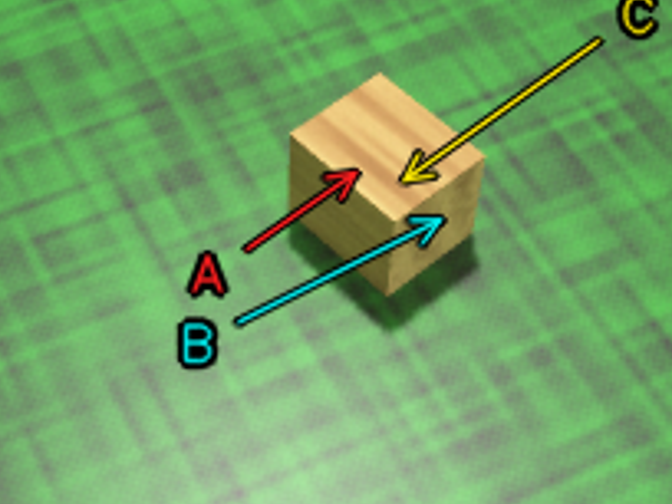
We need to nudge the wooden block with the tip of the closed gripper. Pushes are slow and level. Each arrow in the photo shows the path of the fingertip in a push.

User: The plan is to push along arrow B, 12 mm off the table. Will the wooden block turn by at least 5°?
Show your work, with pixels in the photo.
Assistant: The push goes from [238, 322] to [439, 220].
In the photo, it goes mostly right.
The center of mass is at [383, 184].
The push's line passes below the center of mass.
Pushing right, below the center of mass, turns it counterclockwise.
Answer: Yes
